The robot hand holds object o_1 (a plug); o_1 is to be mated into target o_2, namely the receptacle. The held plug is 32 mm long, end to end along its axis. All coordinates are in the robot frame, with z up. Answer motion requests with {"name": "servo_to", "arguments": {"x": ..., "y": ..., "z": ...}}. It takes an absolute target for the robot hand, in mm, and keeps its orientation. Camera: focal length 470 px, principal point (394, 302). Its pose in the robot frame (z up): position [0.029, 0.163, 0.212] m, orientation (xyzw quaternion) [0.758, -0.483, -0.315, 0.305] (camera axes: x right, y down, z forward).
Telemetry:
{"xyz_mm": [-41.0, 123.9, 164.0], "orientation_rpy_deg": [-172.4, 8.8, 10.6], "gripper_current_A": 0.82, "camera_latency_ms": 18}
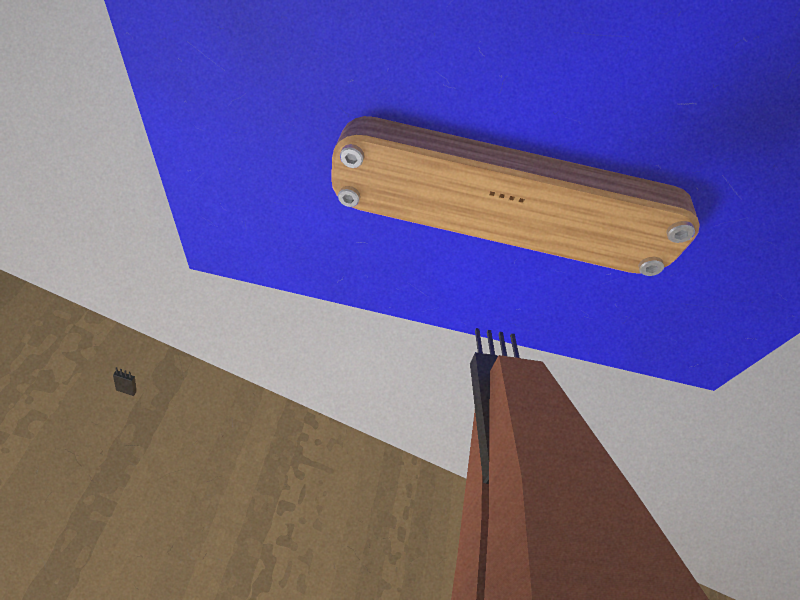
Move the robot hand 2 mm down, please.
{"name": "servo_to", "arguments": {"x": -41.0, "y": 123.9, "z": 162.0}}
